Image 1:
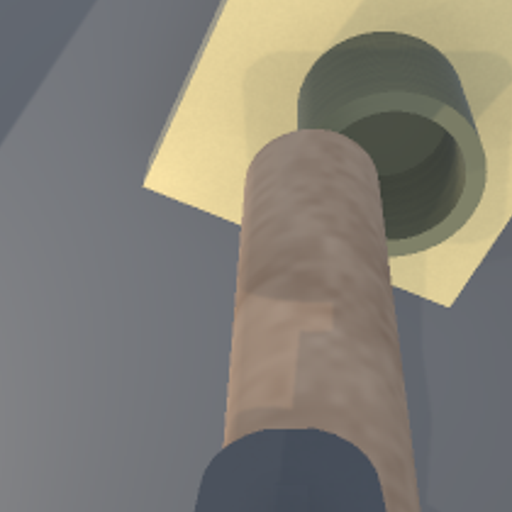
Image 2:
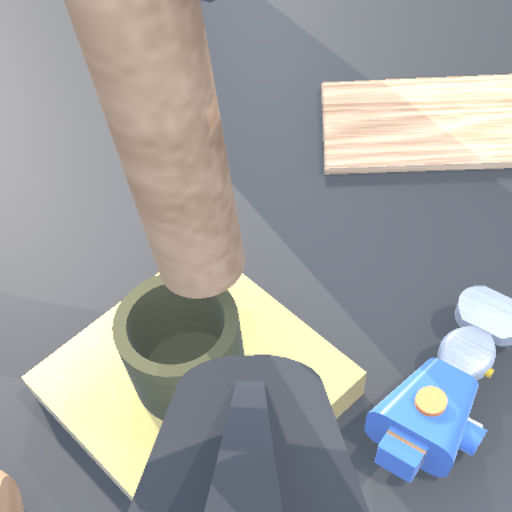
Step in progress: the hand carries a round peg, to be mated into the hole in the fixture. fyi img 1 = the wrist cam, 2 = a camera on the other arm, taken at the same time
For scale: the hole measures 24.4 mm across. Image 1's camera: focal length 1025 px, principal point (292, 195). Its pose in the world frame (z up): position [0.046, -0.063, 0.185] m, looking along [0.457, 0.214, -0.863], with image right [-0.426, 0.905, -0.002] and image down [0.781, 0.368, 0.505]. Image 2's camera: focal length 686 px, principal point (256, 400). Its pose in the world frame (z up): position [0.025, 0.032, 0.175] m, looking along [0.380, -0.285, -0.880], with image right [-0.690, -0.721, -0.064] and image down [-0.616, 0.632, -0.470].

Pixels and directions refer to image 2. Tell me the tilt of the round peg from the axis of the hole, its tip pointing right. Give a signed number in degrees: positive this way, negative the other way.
2
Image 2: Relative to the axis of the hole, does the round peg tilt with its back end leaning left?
yes
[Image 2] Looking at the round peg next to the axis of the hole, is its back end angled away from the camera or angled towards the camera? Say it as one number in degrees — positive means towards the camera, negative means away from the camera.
-1
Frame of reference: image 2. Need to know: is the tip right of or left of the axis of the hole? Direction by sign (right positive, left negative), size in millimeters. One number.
10
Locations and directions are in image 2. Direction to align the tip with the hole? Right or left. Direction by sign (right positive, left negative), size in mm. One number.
-10
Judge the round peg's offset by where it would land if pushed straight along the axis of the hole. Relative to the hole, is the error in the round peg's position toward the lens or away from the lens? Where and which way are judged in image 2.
Away from the lens
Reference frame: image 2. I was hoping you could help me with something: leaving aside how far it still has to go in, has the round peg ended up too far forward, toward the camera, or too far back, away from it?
back
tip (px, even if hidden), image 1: (311, 180)
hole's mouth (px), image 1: (391, 178)
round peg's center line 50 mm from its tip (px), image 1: (316, 405)
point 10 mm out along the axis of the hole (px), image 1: (397, 209)
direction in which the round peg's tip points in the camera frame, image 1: [0.00, -0.54, 0.84]
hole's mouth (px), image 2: (175, 321)
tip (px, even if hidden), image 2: (203, 268)
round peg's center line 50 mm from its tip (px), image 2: (156, 90)
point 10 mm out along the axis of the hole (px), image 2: (168, 297)
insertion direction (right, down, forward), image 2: [0.06, 0.47, 0.88]
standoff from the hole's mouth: 6 mm
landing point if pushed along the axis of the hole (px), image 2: (206, 283)
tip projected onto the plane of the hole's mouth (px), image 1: (311, 164)
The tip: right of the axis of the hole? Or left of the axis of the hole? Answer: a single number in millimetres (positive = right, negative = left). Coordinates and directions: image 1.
-13
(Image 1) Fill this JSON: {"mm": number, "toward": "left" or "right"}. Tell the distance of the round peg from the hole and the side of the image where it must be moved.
{"mm": 13, "toward": "right"}
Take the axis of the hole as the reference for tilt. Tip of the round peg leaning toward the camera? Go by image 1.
Yes
